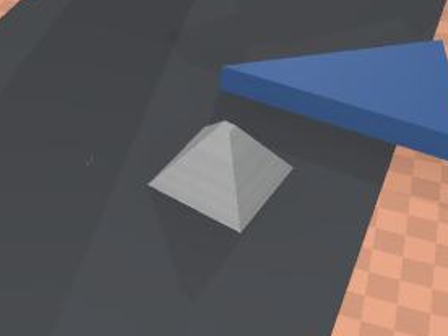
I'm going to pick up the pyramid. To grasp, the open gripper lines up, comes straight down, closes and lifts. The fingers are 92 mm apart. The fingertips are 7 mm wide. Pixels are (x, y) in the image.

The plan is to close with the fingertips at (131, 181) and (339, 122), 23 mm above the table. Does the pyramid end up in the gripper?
No.
